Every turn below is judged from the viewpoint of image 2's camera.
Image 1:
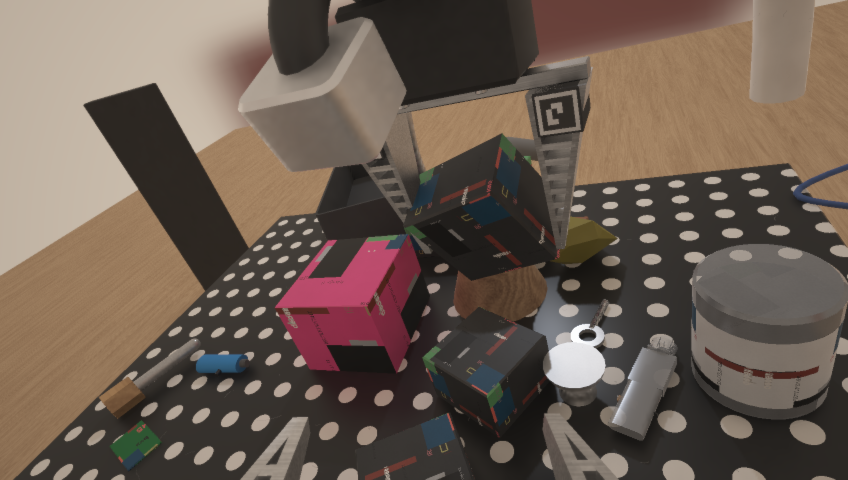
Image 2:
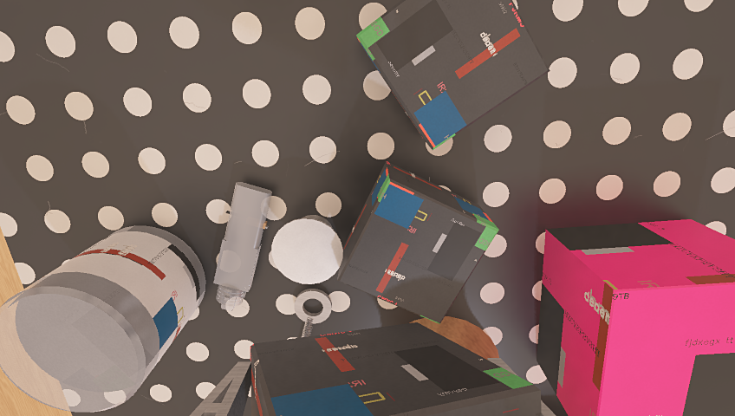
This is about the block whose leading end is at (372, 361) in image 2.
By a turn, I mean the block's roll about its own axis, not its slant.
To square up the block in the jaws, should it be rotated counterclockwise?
no
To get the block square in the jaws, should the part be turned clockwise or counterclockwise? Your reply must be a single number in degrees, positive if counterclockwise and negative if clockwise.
-21
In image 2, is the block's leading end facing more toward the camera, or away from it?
toward
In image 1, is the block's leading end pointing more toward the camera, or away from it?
toward
